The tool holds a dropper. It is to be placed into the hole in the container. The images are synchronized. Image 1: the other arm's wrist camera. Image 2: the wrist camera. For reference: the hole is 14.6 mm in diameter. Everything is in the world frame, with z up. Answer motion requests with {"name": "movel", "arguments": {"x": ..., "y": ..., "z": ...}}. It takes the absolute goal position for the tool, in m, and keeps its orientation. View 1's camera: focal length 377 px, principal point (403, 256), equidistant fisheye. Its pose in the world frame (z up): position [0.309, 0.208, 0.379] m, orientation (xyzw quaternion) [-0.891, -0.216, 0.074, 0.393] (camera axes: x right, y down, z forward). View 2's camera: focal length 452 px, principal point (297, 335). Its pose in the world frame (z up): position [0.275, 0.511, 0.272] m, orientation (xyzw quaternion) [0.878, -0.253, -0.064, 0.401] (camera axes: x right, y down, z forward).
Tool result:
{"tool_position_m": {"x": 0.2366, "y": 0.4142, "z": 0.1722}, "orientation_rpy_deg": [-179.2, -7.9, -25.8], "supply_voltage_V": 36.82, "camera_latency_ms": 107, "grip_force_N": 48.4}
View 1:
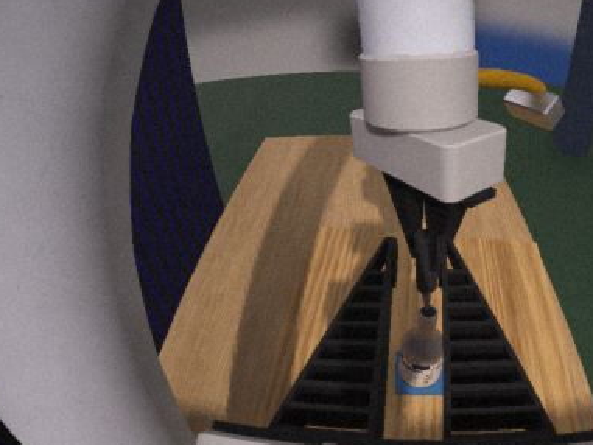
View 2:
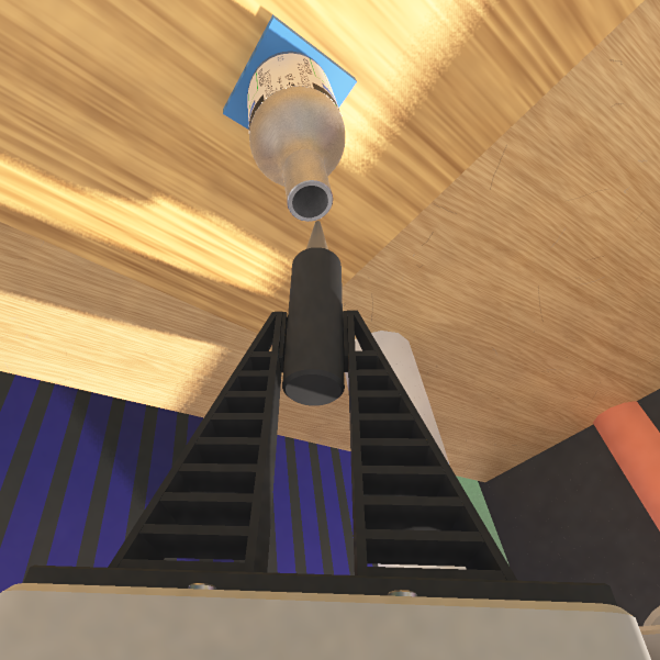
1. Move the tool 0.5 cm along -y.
{"name": "movel", "arguments": {"x": 0.2366, "y": 0.4092, "z": 0.1722}}
